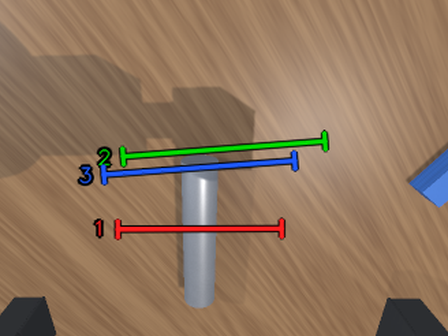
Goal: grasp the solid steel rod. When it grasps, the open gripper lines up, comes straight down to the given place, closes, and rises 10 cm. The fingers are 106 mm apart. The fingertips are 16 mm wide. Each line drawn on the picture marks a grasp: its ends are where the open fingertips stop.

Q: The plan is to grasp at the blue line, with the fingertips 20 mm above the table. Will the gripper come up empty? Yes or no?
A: Yes
